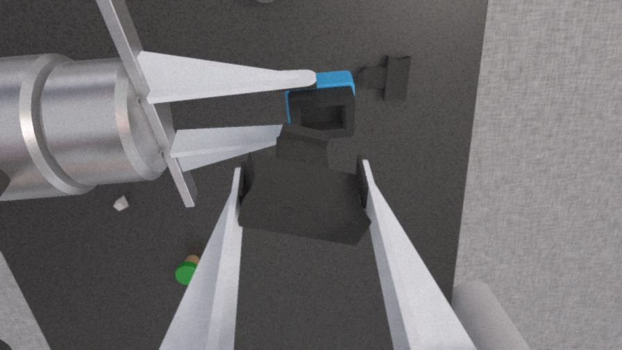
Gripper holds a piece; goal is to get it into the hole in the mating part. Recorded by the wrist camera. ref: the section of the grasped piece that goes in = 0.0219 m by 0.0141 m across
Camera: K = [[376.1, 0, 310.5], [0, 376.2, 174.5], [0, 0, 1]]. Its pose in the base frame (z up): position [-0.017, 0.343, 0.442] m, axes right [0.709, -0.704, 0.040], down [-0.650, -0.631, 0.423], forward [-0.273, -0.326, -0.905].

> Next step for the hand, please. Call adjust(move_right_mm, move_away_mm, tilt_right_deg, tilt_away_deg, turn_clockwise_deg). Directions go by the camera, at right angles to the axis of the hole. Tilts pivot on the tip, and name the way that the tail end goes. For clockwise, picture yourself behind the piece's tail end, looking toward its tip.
adjust(11.3, 2.0, 2, -1, -21)

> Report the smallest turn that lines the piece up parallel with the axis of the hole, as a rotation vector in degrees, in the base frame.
[1, 2, 1]

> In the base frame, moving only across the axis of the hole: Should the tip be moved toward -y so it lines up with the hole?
yes

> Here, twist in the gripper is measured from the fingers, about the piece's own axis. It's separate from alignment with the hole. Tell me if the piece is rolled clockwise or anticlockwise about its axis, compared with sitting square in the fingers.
clockwise

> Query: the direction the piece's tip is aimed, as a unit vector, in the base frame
[0.24, 0.23, -0.94]

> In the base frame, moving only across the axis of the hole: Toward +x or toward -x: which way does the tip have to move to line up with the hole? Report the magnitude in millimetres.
+x, 7.7 mm

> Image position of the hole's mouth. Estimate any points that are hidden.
(322, 119)

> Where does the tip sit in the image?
(301, 132)

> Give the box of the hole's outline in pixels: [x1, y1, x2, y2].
[299, 105, 344, 133]

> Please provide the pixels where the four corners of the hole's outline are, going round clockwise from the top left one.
(299, 109), (344, 105), (344, 129), (302, 133)

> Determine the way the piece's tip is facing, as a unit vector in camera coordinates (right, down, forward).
[-0.04, -0.70, 0.71]

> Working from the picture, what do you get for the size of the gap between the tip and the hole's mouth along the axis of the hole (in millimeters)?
10.8 mm

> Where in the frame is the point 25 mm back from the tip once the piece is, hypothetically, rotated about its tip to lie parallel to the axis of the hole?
(304, 166)

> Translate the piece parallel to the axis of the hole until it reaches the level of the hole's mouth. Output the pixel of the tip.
(300, 119)

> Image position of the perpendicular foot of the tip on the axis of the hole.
(324, 132)
